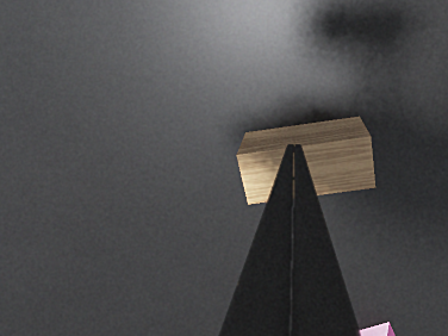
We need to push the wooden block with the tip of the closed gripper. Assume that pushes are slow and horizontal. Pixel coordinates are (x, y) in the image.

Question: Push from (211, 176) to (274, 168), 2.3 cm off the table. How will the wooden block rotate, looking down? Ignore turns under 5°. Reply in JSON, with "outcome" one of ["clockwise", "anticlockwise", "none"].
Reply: {"outcome": "none"}
